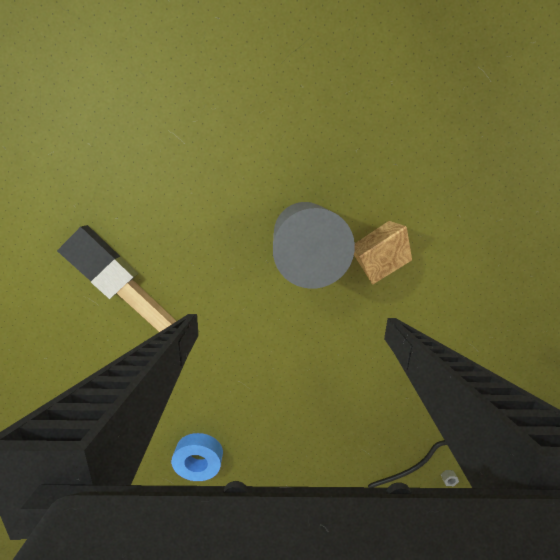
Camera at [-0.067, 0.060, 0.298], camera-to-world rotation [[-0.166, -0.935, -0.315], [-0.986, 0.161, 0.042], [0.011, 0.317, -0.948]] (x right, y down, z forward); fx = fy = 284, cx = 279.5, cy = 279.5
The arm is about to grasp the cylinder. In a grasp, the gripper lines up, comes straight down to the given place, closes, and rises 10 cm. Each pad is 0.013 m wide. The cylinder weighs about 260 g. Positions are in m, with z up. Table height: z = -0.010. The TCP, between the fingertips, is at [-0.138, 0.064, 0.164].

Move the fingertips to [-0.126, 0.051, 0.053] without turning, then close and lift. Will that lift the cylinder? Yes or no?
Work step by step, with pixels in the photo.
Open fingertips: [241, 251] and [353, 254]
Their height above the table: 0.063 m
Way in: clear.
The fingers overlap it by 0.022 m from their tips.
Width at the pads: 0.065 m
Once gripped, the pads press on it about 5° from head-on.
Weight: about 260 g
Center of mass: [308, 240], 0.008 m horizontally from the middle of where it's gripped
The pads can hold that.
Answer: Yes
